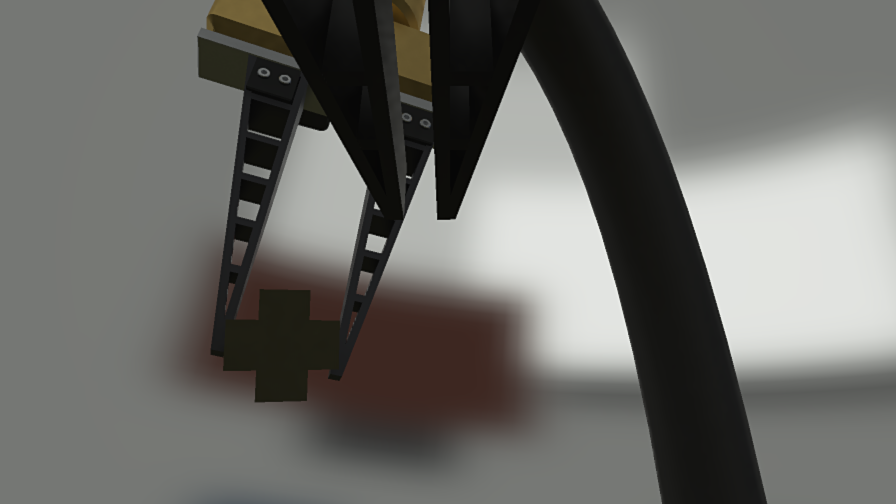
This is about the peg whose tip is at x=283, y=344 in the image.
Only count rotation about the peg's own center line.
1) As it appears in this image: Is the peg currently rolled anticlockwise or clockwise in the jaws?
anticlockwise
